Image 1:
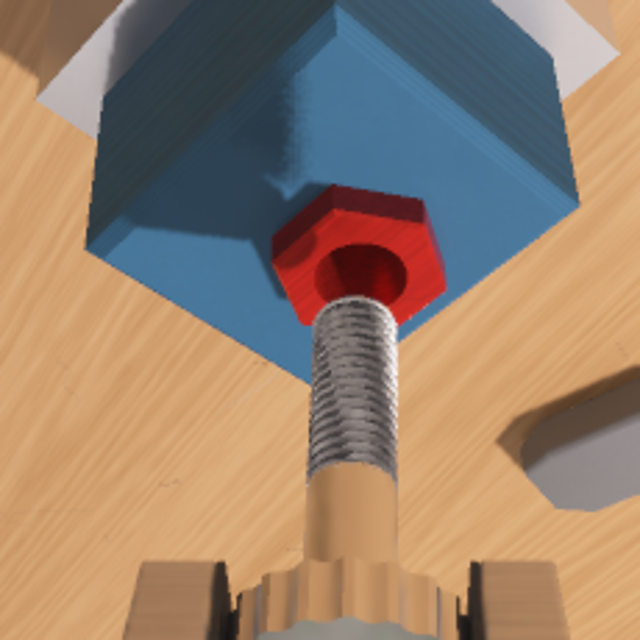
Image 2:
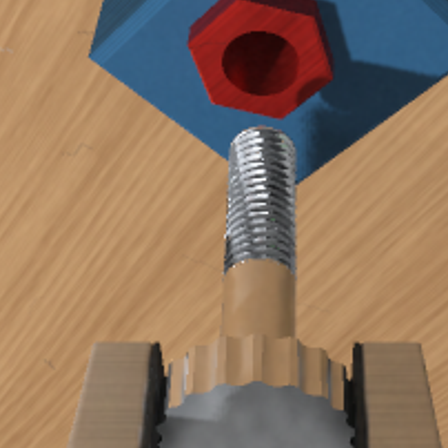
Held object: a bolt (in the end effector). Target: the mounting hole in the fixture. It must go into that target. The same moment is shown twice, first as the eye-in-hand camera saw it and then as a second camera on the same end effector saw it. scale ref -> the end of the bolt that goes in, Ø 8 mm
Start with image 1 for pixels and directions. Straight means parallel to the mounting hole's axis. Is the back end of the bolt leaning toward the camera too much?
Yes
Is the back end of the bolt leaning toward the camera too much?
Yes
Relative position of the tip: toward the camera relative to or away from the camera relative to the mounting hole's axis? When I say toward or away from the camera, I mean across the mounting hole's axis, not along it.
toward
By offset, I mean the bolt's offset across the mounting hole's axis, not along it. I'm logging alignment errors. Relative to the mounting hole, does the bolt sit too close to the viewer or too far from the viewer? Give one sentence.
It sits too close to the viewer.
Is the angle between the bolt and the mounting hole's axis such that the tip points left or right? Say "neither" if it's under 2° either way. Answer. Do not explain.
right
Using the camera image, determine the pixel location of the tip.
[355, 325]
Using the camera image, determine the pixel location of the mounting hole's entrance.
[360, 278]
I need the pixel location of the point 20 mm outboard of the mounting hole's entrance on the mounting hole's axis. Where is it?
[367, 429]
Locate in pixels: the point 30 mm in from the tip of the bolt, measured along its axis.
[349, 582]
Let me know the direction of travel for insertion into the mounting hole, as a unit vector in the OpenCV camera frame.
[-0.05, -0.81, 0.59]
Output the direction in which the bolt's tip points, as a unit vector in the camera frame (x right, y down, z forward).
[0.00, -0.79, 0.61]
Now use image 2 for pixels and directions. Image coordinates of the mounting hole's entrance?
[260, 64]
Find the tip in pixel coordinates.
[262, 149]
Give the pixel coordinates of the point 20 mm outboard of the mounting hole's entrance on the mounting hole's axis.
[249, 176]
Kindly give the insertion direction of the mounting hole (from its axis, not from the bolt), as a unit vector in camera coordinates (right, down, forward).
[0.05, -0.77, 0.64]
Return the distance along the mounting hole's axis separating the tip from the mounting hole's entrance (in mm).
11 mm
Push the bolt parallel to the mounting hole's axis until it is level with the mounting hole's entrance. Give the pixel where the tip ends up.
[267, 92]
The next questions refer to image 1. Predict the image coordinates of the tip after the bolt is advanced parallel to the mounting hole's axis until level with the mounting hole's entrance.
[352, 247]
